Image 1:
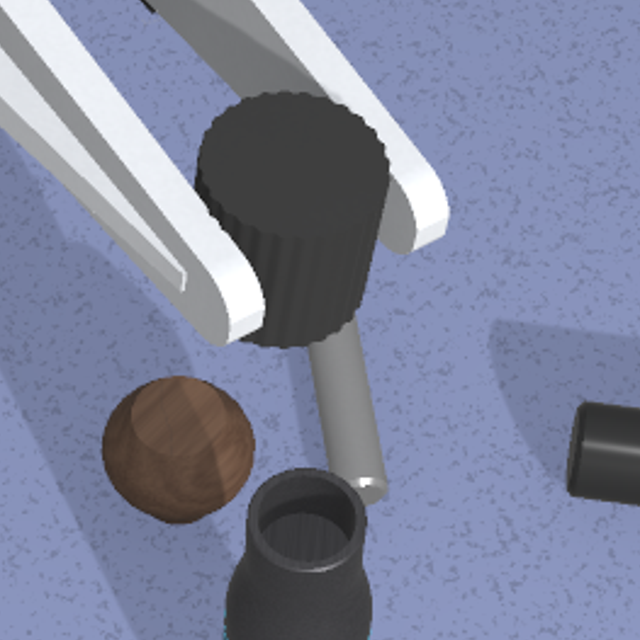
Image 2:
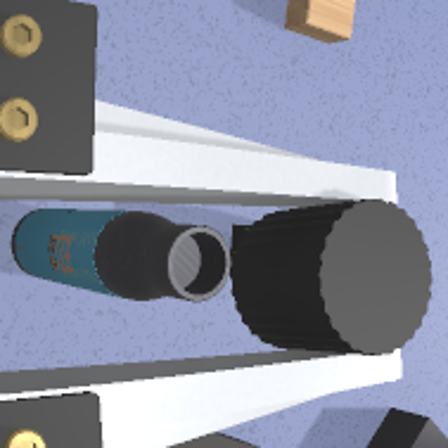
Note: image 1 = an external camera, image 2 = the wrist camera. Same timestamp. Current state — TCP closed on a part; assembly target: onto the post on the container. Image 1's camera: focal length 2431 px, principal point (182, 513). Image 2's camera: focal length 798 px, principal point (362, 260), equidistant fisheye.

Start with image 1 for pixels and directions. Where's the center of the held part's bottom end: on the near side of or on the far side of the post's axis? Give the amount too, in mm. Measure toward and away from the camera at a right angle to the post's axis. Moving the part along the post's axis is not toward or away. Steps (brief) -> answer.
Image 1: leading end at (274, 275), post at (306, 518)
Image 2: leading end at (288, 279), post at (200, 263)
Let g be the gap along the axis, d the offset away from image 1's camera, and s the offset to the right in image 1
s ≈ -5.8 mm
In image 1 it looks 26.6 mm out along the axis: 0.49 g + 0.87 d + 0.02 s = 26.6
In image 2 it looks 13.0 mm out along the axis: 0.53 g - 0.72 d + 0.45 s = 13.0
Solving: g = 40.3 mm, d = 8.0 mm
Answer: 8.0 mm to the far side
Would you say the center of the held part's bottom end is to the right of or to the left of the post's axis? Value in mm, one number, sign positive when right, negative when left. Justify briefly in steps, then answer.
Leading end at (274, 275), post at (306, 518)
Gap along the axis ≈ 40.3 mm
Pushed straight on, it lands at (264, 458)
Its miss has a component of 46.9 px left
Scale that way ≈ 8.03 px/mm
Offset = 46.9 / 8.03 = 5.8 mm
Answer: -5.8
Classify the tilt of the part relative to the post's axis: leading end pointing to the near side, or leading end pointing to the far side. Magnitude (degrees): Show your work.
Leading end at (274, 275)
10 mm back along its center line: (284, 218)
If it were straight, that would be at (277, 222)
The difference has a component of 4.9 px to the far side
At about 7.55 px/mm, that's 4.9 / 7.55 = 0.6 mm
Its back end leans asin(0.6 / 10) = 3° that way, so its leading end points to the near side
Answer: 3° to the near side
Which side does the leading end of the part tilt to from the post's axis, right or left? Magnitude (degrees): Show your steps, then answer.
Leading end at (274, 275)
10 mm back along its center line: (284, 218)
If it were straight, that would be at (277, 222)
The difference has a component of 6.8 px right
At about 9.3 px/mm, that's 6.8 / 9.3 = 0.7 mm
Its back end leans asin(0.7 / 10) = 4° that way, so its leading end points left
Answer: 4° left
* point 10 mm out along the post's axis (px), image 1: (310, 478)
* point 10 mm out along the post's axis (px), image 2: (228, 267)
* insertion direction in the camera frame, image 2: [-0.69, -0.06, 0.72]
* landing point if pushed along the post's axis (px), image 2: (155, 261)
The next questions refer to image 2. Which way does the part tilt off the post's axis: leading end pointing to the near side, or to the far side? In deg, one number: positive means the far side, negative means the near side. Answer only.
1
